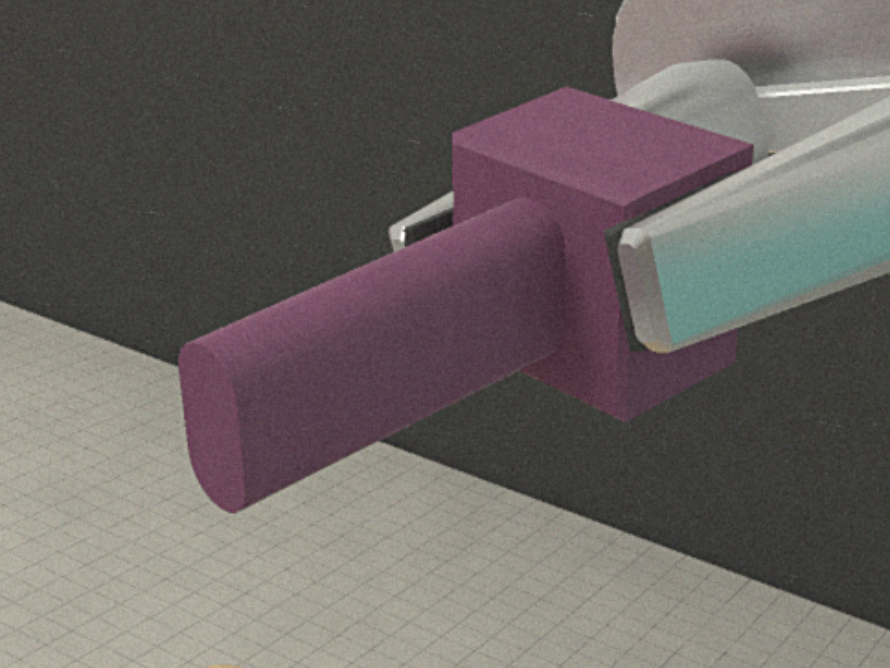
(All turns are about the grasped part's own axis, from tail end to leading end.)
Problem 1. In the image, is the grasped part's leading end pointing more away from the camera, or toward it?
Toward
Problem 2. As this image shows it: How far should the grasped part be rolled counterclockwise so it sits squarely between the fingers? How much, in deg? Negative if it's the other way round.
18
